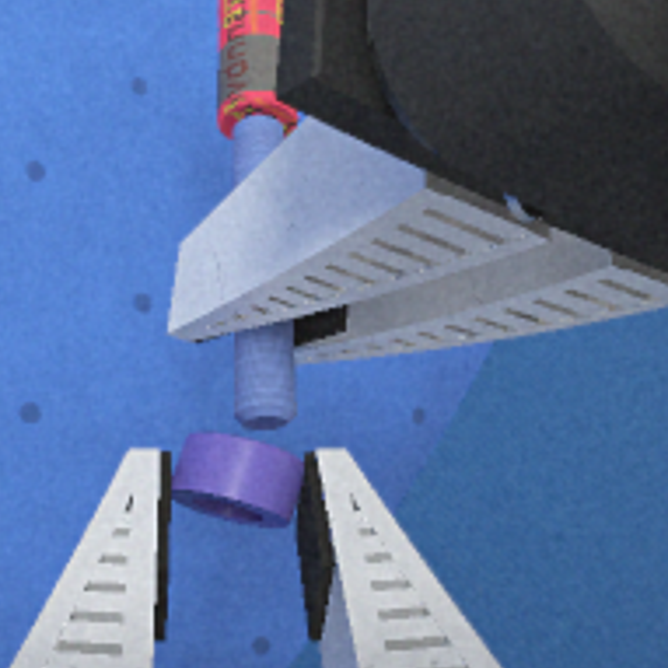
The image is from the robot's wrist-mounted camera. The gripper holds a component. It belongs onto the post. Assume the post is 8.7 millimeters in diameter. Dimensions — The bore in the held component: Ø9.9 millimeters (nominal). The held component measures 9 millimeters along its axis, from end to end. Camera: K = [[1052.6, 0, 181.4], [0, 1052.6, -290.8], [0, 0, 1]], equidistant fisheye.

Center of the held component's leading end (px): (246, 453)
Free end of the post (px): (265, 423)
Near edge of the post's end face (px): (265, 416)
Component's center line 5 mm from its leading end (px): (235, 485)
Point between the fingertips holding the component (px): (234, 491)
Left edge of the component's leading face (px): (186, 438)
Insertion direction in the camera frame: [0.03, -0.50, 0.87]
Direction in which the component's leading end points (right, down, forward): [0.30, -0.55, 0.78]
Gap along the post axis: 5.0 mm
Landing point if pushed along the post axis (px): (246, 421)
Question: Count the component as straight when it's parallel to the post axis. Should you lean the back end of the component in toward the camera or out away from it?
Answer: toward
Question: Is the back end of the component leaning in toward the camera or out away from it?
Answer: away
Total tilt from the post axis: 17 degrees
